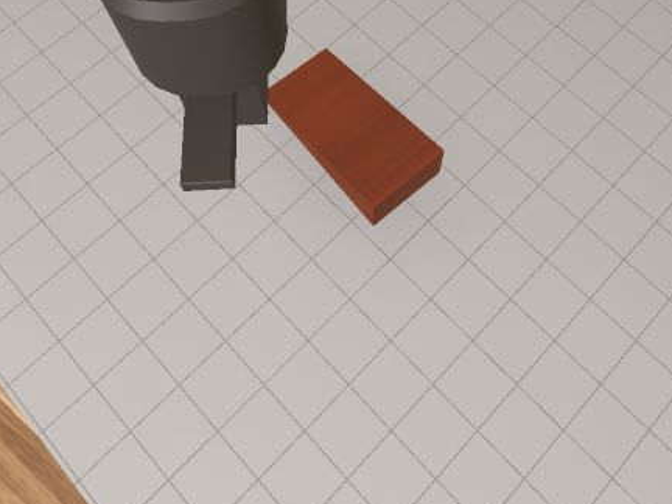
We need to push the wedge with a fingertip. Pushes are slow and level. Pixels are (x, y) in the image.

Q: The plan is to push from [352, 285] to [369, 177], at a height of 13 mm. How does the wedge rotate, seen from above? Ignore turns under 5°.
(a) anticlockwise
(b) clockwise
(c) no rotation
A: a
